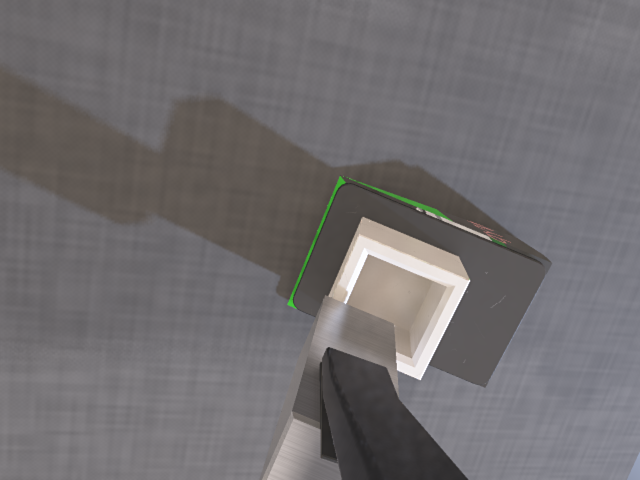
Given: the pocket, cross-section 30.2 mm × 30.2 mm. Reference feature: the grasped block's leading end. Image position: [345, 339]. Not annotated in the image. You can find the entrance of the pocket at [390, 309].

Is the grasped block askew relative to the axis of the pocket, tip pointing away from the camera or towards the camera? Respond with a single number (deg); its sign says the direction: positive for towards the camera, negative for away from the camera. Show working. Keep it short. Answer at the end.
If it were straight, the grasped block would be seen about 24° from end-on
It's seen about 24° from end-on
Its tail end leans 24 - 24 = 0°
=> 0
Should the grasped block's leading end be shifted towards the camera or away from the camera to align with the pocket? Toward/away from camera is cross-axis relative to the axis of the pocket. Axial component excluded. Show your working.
Tip at [345, 339], pocket at [390, 309]
Gap along the axis ≈ 1.3 mm
Pushed straight in, it lands at [345, 338]
Its miss has a component of 33.6 px away from the camera
Scale that way ≈ 2.6 px/mm
Offset = 33.6 / 2.6 = 12.9 mm
=> Towards
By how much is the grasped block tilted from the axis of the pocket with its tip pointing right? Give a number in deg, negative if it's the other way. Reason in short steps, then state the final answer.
Tip at [345, 339]
50 mm back along its center line: [334, 413]
If it were straight, that would be at [332, 413]
The difference has a component of 2.3 px right
At about 3.64 px/mm, that's 2.3 / 3.64 = 0.6 mm
Its tail end leans asin(0.6 / 50) = 1° that way, so its tip points left
=> -1
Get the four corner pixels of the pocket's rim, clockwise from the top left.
[367, 255], [447, 288], [412, 361], [335, 328]
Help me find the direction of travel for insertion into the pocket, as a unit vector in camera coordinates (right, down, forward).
[0.12, -0.23, 0.97]
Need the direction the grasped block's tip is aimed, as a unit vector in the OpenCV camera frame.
[0.10, -0.23, 0.97]
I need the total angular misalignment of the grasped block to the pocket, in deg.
1 deg
